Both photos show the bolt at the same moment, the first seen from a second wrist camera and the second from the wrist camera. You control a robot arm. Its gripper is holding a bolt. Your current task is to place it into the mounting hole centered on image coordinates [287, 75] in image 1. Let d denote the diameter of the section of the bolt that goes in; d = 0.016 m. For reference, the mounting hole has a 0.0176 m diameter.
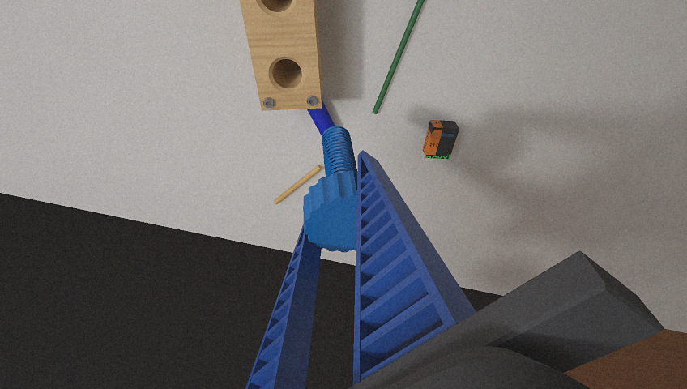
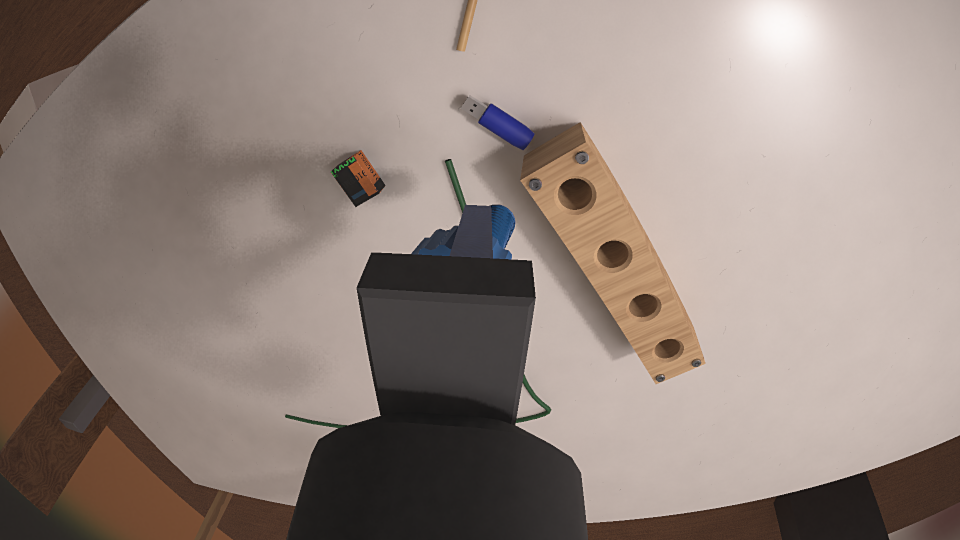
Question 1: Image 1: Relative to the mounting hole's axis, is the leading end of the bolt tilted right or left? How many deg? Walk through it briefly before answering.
Leading end at (336, 137)
50 mm back along its center line: (346, 204)
If it were straight, that would be at (338, 195)
The difference has a component of 9.7 px right
At about 2.25 px/mm, that's 9.7 / 2.25 = 4.3 mm
Its rear end leans asin(4.3 / 50) = 5° that way, so its leading end points left
Final answer: 5° left
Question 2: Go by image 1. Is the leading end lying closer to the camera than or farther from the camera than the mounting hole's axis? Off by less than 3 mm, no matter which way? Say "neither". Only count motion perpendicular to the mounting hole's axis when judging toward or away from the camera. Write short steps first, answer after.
Image 1: leading end at (336, 137), mounting hole at (287, 75)
Image 2: leading end at (498, 220), mounting hole at (575, 195)
Let g be the gap along the axis, d the offset away from image 1's camera, and s the offset to the right in image 1
s ≈ 30.8 mm
In image 1 it looks 22.5 mm out along the axis: 0.36 g + 0.91 d - 0.19 s = 22.5
In image 2 it looks 6.5 mm out along the axis: 0.42 g - 0.88 d + 0.22 s = 6.5
Solving: g = 35.3 mm, d = 17.2 mm
Final answer: farther
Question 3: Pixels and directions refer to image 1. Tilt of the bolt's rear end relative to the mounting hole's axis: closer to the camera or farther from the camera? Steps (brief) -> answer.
If it were straight, the bolt would be seen about 30° from end-on
It's seen about 37° from end-on
Its rear end leans 37 - 30 = 7° farther from the camera, so its leading end points closer to the camera
Final answer: farther
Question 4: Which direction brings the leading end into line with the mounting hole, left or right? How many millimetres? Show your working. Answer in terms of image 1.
Leading end at (336, 137), mounting hole at (287, 75)
Gap along the axis ≈ 36.0 mm
Pushed straight in, it lands at (334, 108)
Its miss has a component of 50.8 px right
Scale that way ≈ 1.65 px/mm
Offset = 50.8 / 1.65 = 30.8 mm
Final answer: 30.8 mm left
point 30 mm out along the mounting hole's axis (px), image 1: (281, 96)
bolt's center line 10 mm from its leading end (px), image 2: (492, 230)
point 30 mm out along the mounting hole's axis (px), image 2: (578, 224)
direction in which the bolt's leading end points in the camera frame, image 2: [0.26, -0.49, 0.83]
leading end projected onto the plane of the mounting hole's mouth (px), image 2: (505, 187)
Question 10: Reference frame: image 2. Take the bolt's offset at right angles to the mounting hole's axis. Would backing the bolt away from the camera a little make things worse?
No
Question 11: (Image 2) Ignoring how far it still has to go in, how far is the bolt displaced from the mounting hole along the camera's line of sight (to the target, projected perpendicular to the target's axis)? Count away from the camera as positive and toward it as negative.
-2.7 mm
